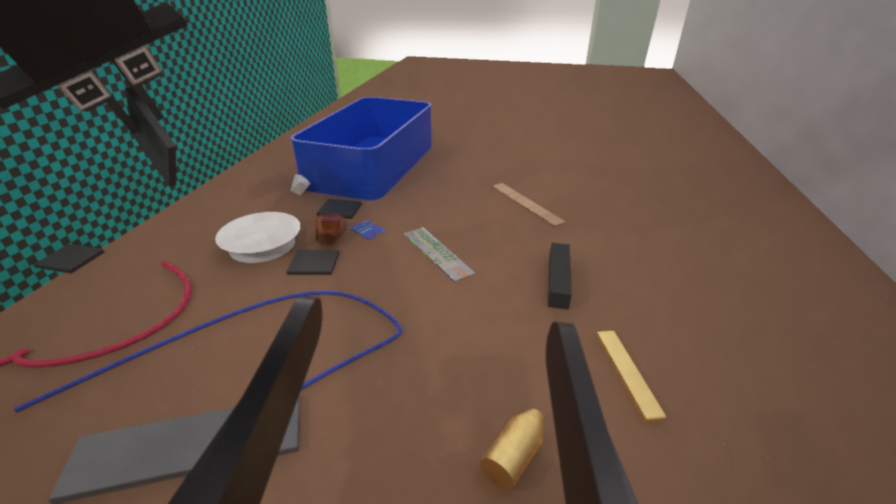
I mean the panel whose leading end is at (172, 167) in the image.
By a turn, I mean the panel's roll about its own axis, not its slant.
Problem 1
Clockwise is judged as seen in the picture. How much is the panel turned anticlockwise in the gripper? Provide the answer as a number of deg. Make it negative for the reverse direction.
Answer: -19
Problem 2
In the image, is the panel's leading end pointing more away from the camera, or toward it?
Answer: Toward
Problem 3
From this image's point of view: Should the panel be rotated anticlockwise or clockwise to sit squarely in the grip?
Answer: Anticlockwise
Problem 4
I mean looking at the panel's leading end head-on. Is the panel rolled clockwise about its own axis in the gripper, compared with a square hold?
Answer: Yes
